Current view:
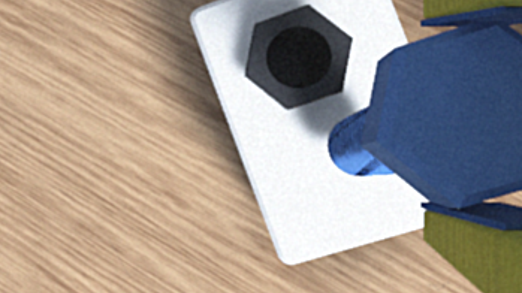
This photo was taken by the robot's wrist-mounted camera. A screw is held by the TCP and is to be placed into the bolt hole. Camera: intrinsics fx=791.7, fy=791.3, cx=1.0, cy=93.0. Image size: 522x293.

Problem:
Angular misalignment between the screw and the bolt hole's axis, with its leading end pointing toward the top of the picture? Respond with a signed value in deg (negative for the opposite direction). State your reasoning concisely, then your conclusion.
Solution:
Leading end at [358, 146]
50 mm back along its center line: [407, 132]
If it were straight, that would be at [402, 163]
The difference has a component of 31.1 px toward the top of the picture
At about 5.11 px/mm, that's 31.1 / 5.11 = 6.1 mm
Its tail end leans asin(6.1 / 50) = 7° that way, so its leading end points toward the bottom of the picture
Final answer: -7
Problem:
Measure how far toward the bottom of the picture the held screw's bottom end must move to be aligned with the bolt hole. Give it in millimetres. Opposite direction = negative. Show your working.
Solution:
Leading end at [358, 146], bolt hole at [298, 57]
Gap along the axis ≈ 4.6 mm
Pushed straight in, it lands at [355, 145]
Its miss has a component of 88.2 px toward the bottom of the picture
Scale that way ≈ 3.78 px/mm
Offset = 88.2 / 3.78 = 23.3 mm
Final answer: -23.3
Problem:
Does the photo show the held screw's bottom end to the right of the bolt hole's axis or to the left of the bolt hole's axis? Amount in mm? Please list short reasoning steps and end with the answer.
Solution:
Leading end at [358, 146], bolt hole at [298, 57]
Gap along the axis ≈ 4.6 mm
Pushed straight in, it lands at [355, 145]
Its miss has a component of 57.2 px right
Scale that way ≈ 4.06 px/mm
Offset = 57.2 / 4.06 = 14.1 mm
Final answer: 14.1 mm right
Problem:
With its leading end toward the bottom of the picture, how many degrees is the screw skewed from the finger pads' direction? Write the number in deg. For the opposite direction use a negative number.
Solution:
7
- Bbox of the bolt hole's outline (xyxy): [265, 26, 331, 88]
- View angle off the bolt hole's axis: 6°
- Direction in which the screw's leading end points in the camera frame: [0.25, 0.12, 0.96]
